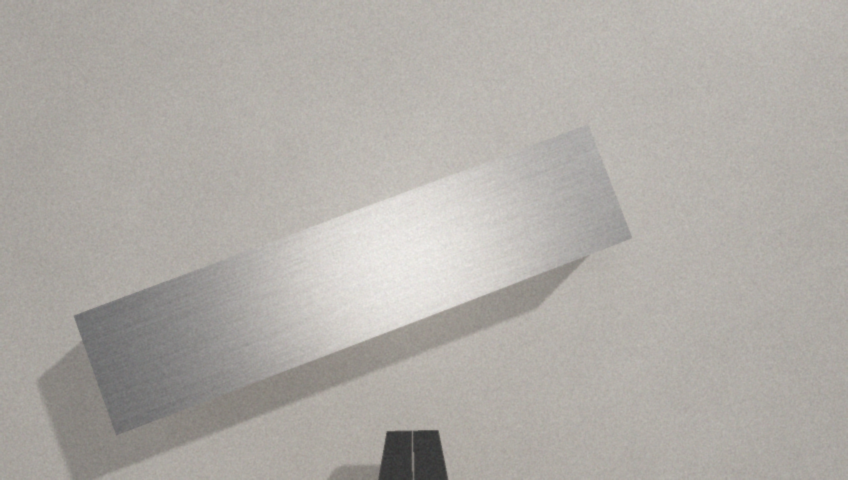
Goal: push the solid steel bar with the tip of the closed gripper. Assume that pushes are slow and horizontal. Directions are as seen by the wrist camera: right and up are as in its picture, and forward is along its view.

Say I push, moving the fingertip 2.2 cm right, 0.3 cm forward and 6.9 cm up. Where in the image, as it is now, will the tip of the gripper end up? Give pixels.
(490, 190)

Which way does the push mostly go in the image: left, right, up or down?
up

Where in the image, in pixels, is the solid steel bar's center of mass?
(361, 275)

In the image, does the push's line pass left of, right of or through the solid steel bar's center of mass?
Right of it

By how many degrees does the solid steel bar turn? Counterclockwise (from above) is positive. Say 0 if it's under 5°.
21

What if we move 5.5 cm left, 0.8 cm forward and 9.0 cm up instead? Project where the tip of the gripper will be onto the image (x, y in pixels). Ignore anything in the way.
(224, 118)

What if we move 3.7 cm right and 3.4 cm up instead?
(546, 314)

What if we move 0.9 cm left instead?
(381, 437)
